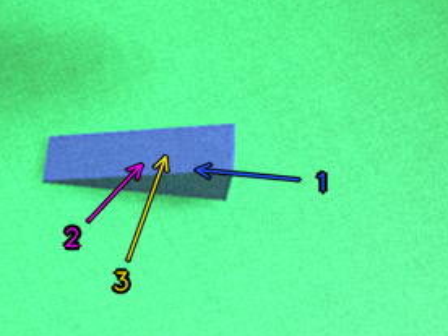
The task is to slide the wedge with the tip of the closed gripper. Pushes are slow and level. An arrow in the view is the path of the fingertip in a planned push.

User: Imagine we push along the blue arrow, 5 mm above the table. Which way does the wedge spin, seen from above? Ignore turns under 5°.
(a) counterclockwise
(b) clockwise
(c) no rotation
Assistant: c
